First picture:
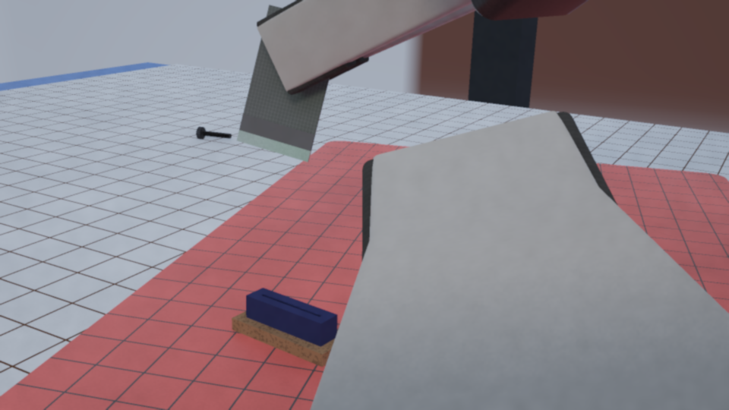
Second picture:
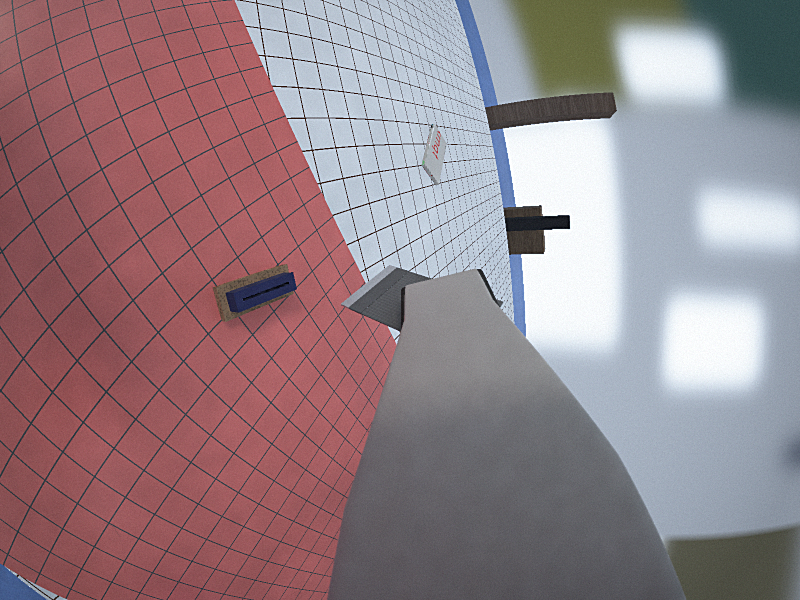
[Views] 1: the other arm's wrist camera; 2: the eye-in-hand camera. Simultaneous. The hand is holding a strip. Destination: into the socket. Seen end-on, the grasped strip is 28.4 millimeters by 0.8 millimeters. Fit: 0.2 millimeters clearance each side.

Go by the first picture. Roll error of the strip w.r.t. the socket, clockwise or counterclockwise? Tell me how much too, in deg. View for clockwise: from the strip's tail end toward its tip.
counterclockwise, 17.4 deg
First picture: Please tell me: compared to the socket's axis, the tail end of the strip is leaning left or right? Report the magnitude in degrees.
right, 13.8 deg
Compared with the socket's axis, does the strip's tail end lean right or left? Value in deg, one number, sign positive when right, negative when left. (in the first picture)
13.8
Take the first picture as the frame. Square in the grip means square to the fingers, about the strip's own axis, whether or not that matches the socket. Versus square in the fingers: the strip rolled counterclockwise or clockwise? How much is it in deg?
clockwise, 0.9 deg
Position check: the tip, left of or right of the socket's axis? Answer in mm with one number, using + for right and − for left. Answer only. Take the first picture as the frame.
-6.7
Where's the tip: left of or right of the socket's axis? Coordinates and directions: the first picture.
left
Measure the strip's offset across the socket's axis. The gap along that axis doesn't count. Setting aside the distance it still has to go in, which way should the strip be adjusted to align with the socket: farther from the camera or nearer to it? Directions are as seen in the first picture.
Nearer
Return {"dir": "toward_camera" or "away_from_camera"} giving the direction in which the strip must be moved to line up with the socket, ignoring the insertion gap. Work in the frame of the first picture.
{"dir": "toward_camera"}
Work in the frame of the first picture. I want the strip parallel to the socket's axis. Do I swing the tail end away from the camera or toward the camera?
toward
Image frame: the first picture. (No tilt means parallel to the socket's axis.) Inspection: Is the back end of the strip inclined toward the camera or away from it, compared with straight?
The back end is inclined 7.7° away from the camera.
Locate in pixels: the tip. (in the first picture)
[272, 151]
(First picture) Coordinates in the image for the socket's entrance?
[290, 304]
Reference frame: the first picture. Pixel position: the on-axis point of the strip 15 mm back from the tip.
[282, 110]
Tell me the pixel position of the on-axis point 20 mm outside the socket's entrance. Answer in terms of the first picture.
[290, 255]
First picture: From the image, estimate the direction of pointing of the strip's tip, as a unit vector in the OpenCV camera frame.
[-0.26, 0.96, 0.15]
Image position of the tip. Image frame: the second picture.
[366, 283]
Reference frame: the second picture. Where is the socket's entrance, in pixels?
[267, 291]
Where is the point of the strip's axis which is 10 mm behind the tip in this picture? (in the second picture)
[386, 291]
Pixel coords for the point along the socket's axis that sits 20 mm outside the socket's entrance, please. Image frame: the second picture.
[290, 291]
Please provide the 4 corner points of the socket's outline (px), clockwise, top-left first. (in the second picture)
[243, 298], [288, 281], [289, 284], [243, 301]
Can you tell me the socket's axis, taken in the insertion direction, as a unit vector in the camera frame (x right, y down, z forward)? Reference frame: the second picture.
[-0.84, -0.03, 0.55]
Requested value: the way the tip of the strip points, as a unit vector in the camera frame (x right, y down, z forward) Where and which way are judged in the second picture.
[-0.80, -0.30, 0.53]
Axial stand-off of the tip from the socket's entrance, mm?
58.0 mm
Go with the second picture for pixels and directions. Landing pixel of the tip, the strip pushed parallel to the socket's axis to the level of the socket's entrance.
[279, 284]
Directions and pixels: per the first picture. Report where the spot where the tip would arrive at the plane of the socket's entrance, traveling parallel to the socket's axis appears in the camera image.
[272, 299]
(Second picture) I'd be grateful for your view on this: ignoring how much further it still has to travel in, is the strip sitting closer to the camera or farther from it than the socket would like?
farther
